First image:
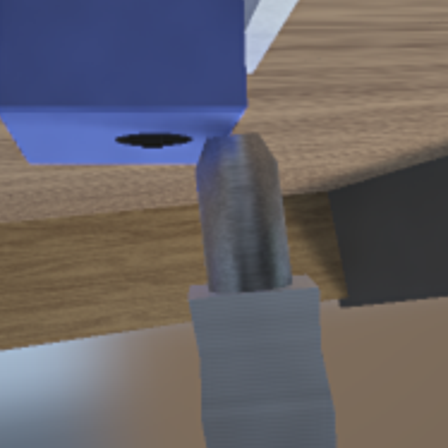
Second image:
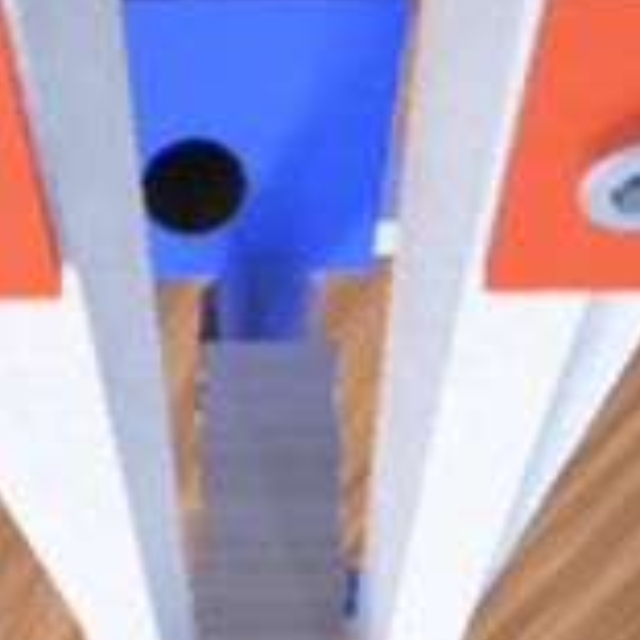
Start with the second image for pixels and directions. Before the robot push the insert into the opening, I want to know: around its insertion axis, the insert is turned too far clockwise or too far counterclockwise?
Too far counterclockwise
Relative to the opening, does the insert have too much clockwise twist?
No.
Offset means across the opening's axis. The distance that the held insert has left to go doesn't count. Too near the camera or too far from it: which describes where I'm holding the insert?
Too far from it.
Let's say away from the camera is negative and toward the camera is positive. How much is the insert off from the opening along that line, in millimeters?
-13.2 mm
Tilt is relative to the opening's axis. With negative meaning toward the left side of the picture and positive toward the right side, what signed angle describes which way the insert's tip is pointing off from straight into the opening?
+9°
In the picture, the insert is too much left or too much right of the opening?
Too much right
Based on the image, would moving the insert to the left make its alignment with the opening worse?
No
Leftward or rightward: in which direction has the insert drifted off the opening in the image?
Rightward
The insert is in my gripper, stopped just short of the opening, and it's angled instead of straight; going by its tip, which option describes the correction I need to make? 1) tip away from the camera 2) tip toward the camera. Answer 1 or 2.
1
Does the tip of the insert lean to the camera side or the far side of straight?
It leans to the camera side, by 4°.
